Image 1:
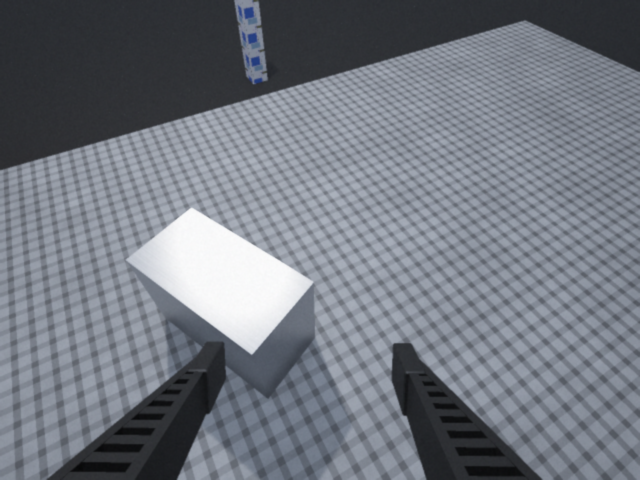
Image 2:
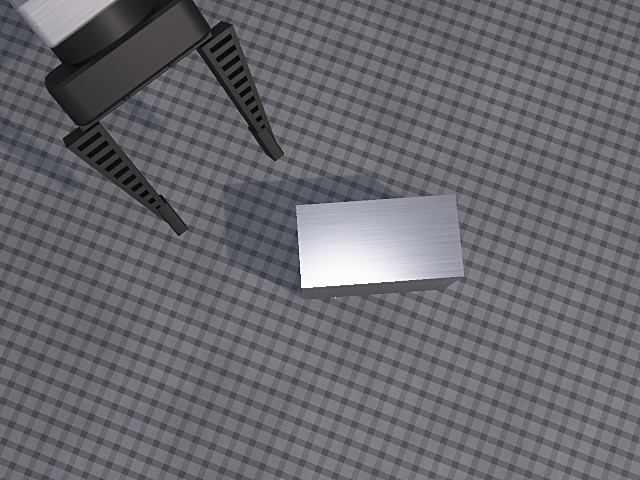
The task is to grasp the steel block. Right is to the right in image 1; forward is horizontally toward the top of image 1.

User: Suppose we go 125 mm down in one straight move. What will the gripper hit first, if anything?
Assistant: Nothing
